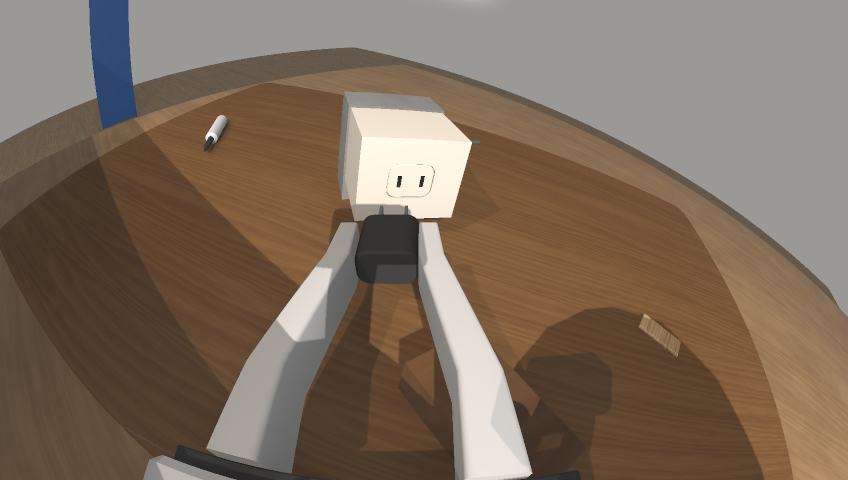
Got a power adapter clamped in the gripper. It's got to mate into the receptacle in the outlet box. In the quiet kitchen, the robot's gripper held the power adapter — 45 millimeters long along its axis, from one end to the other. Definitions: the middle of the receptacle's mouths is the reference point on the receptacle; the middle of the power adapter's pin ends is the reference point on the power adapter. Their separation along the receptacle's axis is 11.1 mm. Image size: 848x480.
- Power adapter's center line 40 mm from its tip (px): (387, 261)
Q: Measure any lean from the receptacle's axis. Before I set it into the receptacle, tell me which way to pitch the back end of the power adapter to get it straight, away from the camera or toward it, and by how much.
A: Away from the camera by 10°
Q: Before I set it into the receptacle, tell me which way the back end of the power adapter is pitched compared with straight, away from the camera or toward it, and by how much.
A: Toward the camera by 10°
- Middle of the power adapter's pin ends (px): (394, 210)
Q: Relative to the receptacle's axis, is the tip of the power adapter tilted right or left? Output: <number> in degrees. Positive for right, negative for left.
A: 15
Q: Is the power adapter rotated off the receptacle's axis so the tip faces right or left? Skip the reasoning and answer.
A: Right
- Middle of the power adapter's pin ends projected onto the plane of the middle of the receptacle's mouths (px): (389, 198)
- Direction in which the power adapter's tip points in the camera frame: [0.00, -0.61, 0.79]
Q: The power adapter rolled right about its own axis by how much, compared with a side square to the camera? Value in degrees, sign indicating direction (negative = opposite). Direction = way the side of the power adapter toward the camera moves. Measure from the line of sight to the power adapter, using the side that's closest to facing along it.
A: -9
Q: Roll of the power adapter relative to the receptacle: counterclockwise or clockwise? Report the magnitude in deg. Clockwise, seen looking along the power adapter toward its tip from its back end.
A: Counterclockwise, 10 deg
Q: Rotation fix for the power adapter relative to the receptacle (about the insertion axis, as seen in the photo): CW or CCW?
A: CW
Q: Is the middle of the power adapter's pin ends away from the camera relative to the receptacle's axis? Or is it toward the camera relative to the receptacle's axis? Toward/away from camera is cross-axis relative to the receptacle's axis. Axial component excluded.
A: Away
